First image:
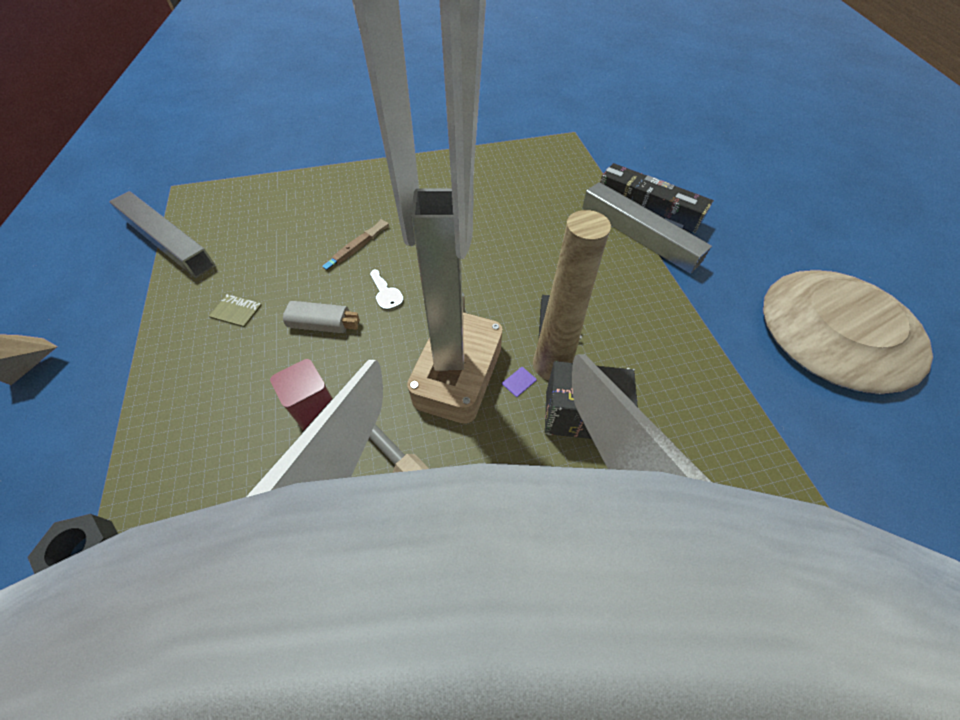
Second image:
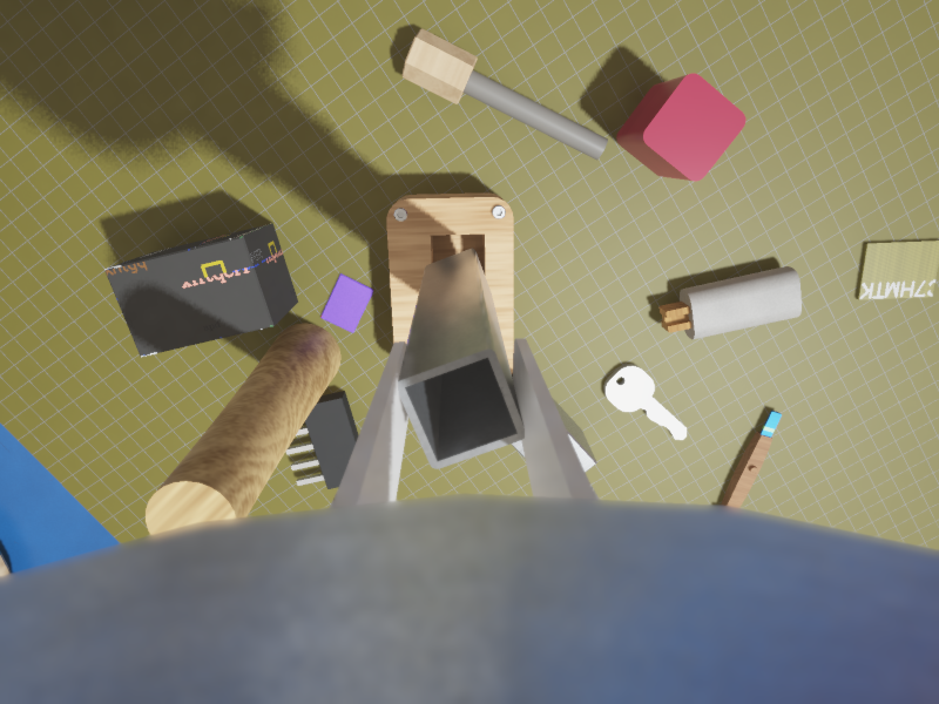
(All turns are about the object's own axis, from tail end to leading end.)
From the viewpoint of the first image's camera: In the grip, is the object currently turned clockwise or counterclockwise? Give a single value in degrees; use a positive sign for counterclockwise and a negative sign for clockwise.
19
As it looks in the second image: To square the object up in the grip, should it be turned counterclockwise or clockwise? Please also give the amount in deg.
Clockwise, 19°
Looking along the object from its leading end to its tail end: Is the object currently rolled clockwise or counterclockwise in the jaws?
Clockwise
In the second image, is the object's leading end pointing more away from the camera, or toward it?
Away
